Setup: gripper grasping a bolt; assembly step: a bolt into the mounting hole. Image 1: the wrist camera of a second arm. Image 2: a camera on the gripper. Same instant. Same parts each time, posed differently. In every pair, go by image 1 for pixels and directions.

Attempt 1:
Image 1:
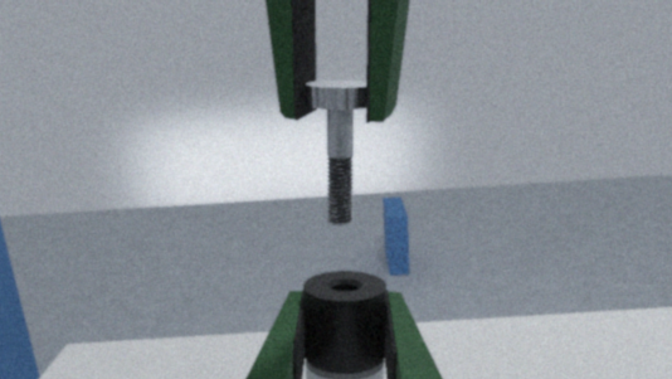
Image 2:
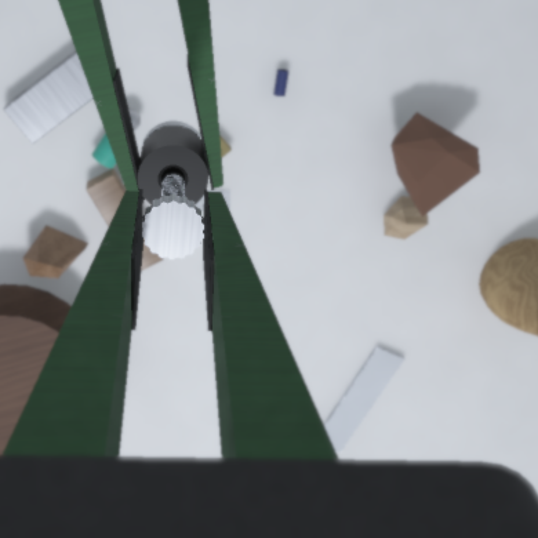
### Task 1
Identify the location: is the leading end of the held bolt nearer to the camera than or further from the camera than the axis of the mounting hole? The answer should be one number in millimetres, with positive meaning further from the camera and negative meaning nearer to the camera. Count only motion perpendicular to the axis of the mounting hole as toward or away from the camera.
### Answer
-4.5
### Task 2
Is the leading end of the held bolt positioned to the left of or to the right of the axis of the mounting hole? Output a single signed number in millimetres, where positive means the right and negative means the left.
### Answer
-1.1
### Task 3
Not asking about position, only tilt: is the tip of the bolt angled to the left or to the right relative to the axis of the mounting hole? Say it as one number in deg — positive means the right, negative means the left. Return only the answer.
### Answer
0
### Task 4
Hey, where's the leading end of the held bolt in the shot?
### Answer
x=340, y=222
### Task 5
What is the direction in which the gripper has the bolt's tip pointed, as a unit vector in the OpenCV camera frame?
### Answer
[0.00, 0.92, 0.40]

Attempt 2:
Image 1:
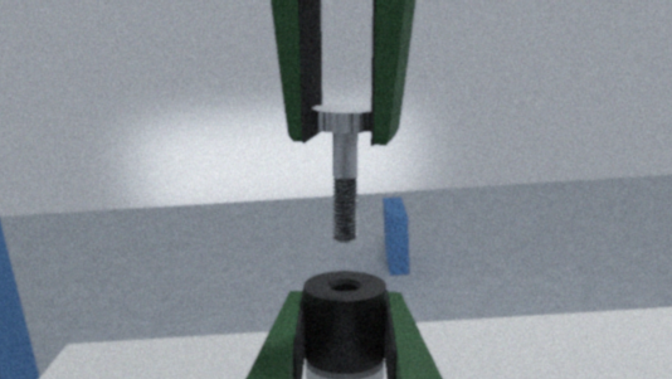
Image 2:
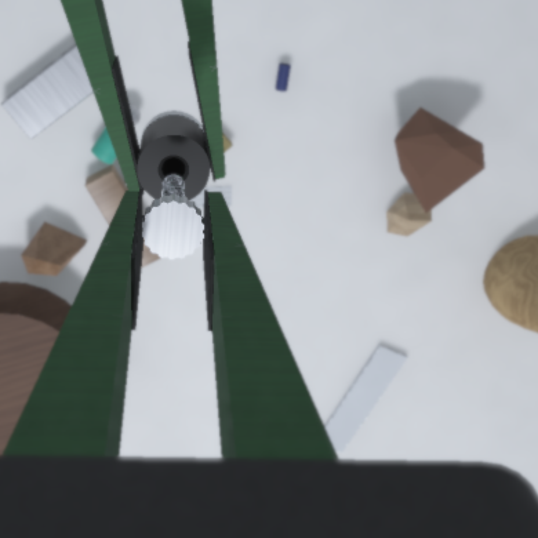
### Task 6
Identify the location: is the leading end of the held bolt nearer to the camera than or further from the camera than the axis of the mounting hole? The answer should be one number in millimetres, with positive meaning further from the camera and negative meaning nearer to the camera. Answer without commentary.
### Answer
0.0
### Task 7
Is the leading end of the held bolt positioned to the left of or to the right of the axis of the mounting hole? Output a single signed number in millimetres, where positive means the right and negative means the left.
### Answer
0.0
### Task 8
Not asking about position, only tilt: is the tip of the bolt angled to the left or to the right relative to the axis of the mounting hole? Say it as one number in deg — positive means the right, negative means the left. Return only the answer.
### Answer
0
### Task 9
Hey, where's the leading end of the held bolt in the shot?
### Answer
x=345, y=239
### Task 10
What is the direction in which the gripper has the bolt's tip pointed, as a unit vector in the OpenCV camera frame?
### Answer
[0.00, 0.92, 0.40]
